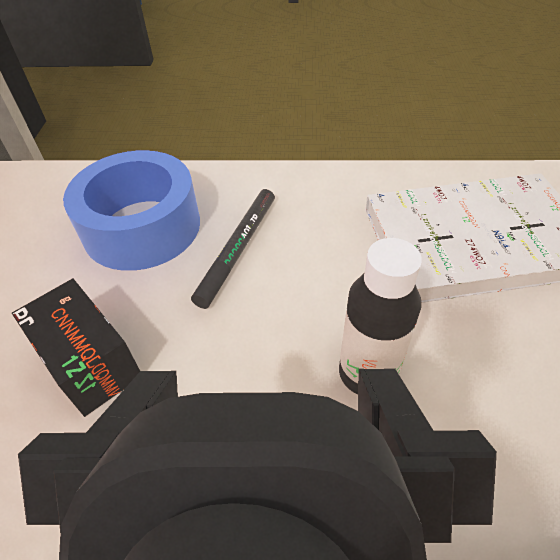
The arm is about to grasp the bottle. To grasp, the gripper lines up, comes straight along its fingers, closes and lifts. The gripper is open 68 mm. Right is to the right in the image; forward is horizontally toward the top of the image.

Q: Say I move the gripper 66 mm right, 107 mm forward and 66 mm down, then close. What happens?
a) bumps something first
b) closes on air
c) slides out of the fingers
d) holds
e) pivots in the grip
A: d
